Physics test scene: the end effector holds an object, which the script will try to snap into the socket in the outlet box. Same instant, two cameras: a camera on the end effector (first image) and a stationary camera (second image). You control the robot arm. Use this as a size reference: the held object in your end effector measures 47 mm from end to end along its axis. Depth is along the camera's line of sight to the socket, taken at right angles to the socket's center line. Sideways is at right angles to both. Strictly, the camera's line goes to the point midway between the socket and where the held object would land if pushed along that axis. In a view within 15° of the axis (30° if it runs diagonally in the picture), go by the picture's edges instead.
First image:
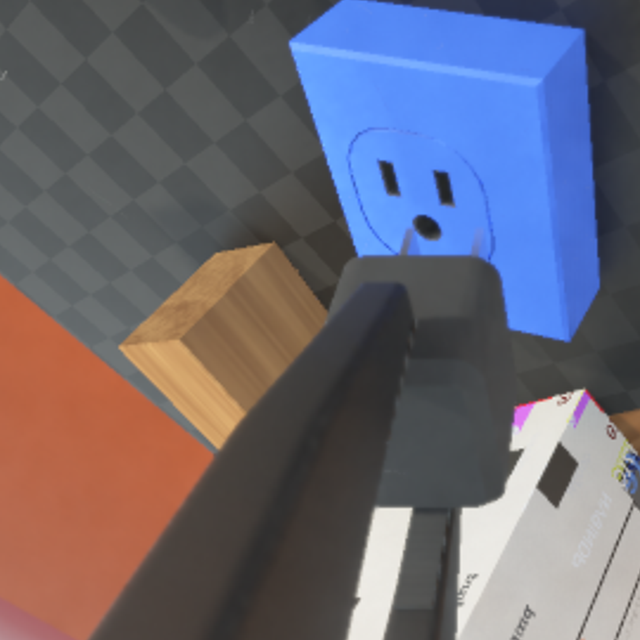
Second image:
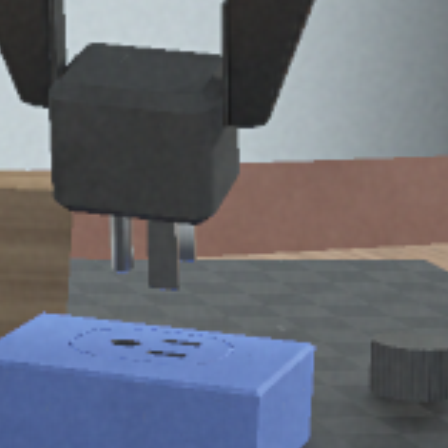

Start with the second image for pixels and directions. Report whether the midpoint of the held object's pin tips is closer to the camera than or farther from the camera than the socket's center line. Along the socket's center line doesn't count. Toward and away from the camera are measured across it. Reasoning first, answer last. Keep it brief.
The second image: leading end at [149, 271], socket at [151, 345]
The first image: leading end at [452, 263], socket at [421, 205]
Let g be the gap along the axis, d the offset away from the second image's camera, and s the offset to the right in the second image
s ≈ -1.4 mm
In the second image it looks 15.3 mm out along the axis: 0.98 g + 0.21 d = 15.3
In the first image it looks 11.0 mm across the axis (right is positive): -0.55 d - 0.83 s = 11.0
Solving: g = 19.4 mm, d = -17.9 mm
=> Closer
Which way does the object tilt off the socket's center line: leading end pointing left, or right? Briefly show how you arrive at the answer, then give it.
Leading end at [149, 271]
30 mm back along its center line: [145, 142]
If it were straight, that would be at [158, 129]
The difference has a component of 11.8 px left
At about 4.82 px/mm, that's 11.8 / 4.82 = 2.4 mm
Its rear end leans asin(2.4 / 30) = 5° that way, so its leading end points right
=> Right
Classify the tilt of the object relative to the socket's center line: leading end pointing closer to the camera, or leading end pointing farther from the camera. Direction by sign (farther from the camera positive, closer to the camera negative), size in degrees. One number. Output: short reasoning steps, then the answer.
If it were straight, the object would be seen about 79° from end-on
It's seen about 62° from end-on
Its rear end leans 79 - 62 = 17° closer to the camera, so its leading end points farther from the camera
=> 17
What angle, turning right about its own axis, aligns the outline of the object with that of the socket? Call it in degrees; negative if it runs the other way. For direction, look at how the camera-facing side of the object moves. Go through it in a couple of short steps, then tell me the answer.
Across its leading end, its midline runs from [112, 267] to [186, 275]
Matched to the socket, that would run from [112, 267] to [187, 275]
So it's rolled about 1° left
=> 1
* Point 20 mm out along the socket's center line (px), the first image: [374, 261]
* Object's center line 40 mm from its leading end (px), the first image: [418, 419]
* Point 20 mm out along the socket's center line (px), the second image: [157, 254]
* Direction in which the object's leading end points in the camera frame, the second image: [0.02, 0.93, 0.37]
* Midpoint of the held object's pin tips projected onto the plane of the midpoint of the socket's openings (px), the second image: [143, 363]
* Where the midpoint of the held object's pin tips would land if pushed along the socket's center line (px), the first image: [495, 206]
